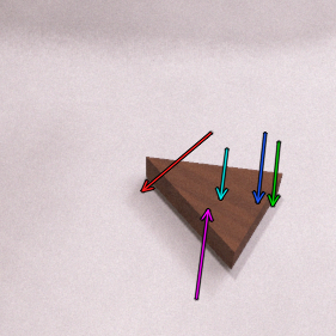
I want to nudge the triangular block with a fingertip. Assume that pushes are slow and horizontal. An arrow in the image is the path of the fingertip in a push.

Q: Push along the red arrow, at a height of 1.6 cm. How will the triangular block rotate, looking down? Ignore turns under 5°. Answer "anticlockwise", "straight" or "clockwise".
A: anticlockwise
